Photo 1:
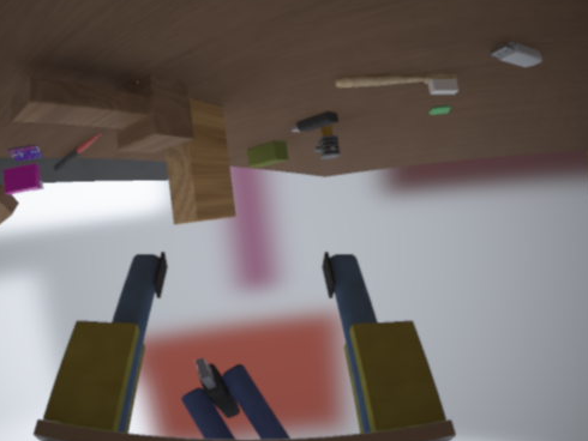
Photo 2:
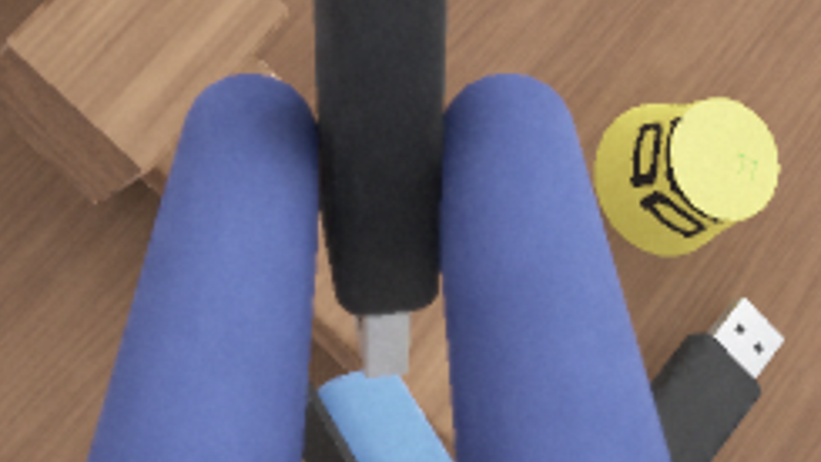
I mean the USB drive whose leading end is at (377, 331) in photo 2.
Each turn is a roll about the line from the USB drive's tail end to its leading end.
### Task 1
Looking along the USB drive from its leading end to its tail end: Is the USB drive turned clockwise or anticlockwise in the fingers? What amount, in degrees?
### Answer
9.4° clockwise
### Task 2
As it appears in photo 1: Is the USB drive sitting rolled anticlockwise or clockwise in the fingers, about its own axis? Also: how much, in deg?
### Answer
9.4° clockwise
